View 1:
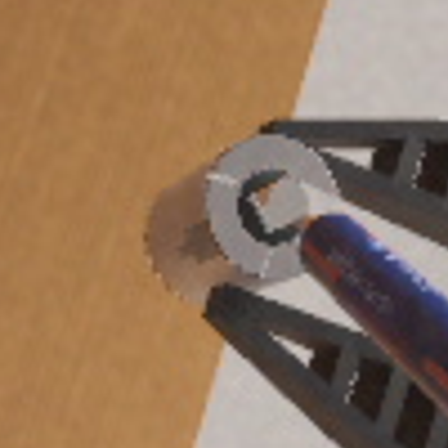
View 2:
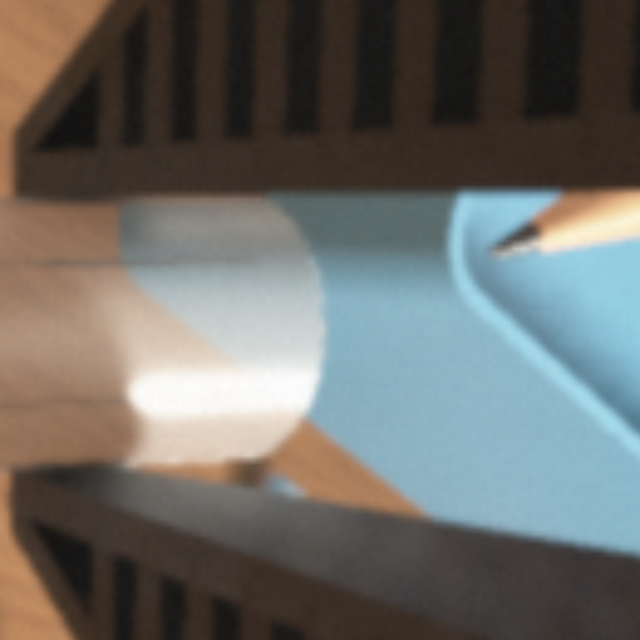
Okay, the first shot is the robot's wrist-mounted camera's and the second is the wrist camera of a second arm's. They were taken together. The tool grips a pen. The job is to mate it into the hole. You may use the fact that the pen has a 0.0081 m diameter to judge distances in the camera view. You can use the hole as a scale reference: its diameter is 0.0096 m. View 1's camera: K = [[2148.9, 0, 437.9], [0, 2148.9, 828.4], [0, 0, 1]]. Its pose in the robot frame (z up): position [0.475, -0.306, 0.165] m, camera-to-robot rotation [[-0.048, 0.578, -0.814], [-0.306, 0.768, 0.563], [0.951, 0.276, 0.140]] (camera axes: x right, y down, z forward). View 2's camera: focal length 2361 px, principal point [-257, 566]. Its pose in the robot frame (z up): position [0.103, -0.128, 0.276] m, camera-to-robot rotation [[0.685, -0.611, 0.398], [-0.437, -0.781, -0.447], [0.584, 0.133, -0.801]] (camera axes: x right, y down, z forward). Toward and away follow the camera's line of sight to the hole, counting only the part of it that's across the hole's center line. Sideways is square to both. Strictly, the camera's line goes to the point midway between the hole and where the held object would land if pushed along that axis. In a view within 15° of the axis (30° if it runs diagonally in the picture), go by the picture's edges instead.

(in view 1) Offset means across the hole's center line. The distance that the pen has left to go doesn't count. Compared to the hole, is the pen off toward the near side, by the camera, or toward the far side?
Toward the near side, 4 mm.
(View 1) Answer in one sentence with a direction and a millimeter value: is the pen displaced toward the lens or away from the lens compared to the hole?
It is displaced 4 mm toward the lens.
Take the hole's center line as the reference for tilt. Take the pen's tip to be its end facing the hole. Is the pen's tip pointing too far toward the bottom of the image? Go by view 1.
No
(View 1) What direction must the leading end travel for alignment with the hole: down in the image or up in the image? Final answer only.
Up
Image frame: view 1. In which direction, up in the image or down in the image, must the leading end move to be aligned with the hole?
Up
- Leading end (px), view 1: [300, 217]
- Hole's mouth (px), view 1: [273, 207]
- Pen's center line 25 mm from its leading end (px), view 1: [358, 271]
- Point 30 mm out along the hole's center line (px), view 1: [341, 173]
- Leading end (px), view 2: [492, 252]
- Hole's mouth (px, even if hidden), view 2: [247, 326]
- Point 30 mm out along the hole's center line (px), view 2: [584, 316]
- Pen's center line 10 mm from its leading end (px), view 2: [603, 206]
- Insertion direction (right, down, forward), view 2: [-0.92, 0.07, -0.38]
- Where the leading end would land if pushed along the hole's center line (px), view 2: [238, 257]
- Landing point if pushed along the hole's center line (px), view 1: [252, 239]
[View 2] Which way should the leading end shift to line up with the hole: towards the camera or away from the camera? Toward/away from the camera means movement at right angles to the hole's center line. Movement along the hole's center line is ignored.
Towards
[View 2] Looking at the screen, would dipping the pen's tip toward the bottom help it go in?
No
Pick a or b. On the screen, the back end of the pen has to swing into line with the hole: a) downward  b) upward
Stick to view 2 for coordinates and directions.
a
